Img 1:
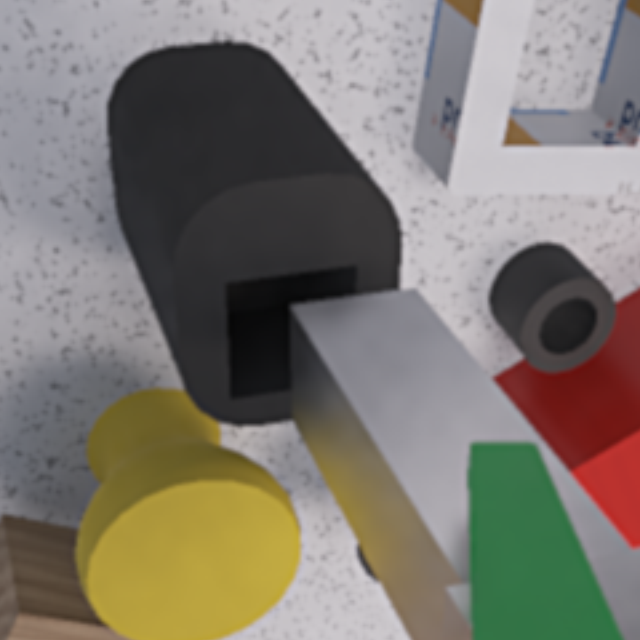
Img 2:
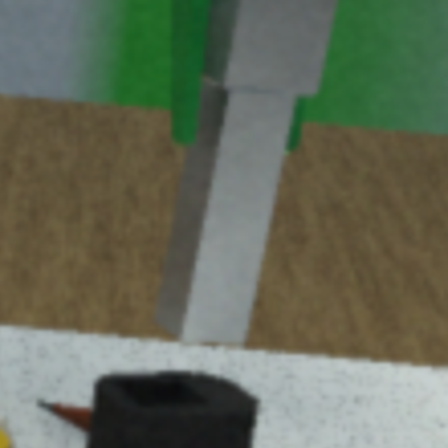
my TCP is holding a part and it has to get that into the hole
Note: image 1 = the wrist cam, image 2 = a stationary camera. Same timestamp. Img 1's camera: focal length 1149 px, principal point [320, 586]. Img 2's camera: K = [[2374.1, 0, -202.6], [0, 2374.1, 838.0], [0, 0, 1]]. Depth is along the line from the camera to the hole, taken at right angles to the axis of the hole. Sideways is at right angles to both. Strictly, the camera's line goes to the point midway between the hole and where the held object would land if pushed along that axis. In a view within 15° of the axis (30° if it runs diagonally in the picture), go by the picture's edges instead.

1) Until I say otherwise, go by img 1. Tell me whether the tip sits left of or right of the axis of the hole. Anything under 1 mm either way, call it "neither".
right
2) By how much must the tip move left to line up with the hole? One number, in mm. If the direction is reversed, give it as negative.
5.2
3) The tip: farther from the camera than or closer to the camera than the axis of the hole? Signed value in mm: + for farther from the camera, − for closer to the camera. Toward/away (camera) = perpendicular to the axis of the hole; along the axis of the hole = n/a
-3.1
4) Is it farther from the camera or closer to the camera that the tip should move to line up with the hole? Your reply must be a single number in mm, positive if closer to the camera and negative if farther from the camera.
-3.1
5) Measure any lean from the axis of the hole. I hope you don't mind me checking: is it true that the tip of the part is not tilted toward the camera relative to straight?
Yes
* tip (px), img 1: [352, 355]
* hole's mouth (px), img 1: [292, 334]
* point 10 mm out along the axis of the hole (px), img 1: [314, 374]
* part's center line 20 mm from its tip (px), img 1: [411, 443]
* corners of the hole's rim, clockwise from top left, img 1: [224, 282], [357, 264], [352, 380], [230, 400]
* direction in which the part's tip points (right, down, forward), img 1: [-0.29, -0.62, 0.73]
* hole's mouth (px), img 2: [162, 393]
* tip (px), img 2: [198, 332]
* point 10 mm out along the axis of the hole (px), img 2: [168, 349]
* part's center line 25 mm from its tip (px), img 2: [220, 220]
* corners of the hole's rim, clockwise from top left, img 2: [112, 381], [182, 380], [213, 404], [141, 406]
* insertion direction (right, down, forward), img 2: [-0.07, 0.88, 0.48]
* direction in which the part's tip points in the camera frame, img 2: [-0.12, 0.88, 0.46]
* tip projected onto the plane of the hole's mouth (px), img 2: [188, 397]
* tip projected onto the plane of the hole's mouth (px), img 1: [316, 295]
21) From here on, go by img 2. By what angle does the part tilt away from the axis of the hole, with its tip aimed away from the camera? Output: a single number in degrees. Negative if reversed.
-2
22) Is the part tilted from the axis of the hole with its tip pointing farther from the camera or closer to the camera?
closer
